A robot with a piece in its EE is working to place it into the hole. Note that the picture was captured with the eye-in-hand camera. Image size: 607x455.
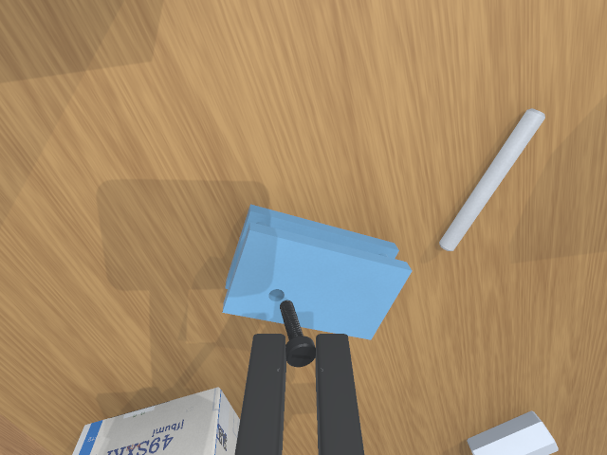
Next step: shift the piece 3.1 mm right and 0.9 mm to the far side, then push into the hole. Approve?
Not yet. That move goes the wrong way. Tilt the piece's back end 7° left, pivoting on its tip. Move the piece 3.1 mm left and 0.9 mm to the far side. Then slide it straight in.

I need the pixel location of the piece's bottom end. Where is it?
(286, 305)

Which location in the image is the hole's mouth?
(276, 295)

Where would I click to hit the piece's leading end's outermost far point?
(286, 310)

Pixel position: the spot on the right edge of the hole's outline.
(284, 294)

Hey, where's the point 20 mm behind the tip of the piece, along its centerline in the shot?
(299, 347)

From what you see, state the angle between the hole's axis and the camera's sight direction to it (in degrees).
40°

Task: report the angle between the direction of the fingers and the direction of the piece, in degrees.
14°

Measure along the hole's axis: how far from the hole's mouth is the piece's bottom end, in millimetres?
7.0 mm

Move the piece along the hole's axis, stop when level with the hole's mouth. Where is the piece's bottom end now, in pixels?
(284, 292)

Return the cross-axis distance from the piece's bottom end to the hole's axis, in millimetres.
3.3 mm
